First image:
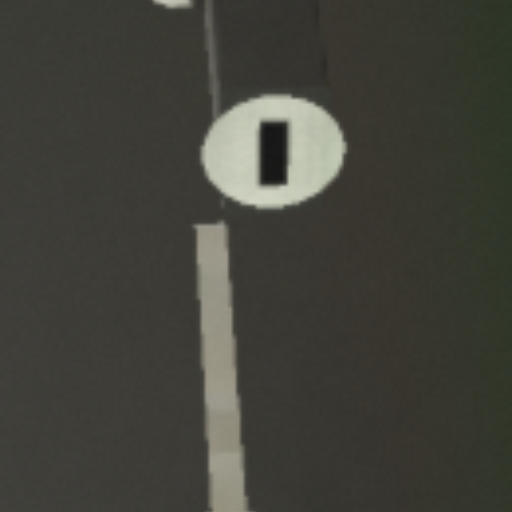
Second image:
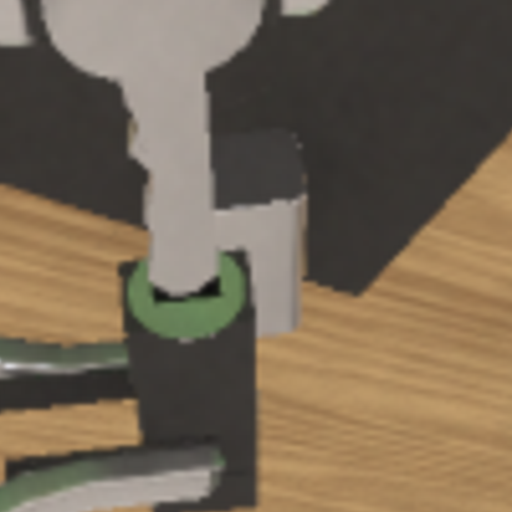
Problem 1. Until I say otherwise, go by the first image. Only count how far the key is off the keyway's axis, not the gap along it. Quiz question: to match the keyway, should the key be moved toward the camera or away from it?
Away from it
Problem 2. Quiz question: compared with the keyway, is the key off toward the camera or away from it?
Toward it
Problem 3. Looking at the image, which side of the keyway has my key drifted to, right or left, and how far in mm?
Left, 6.8 mm
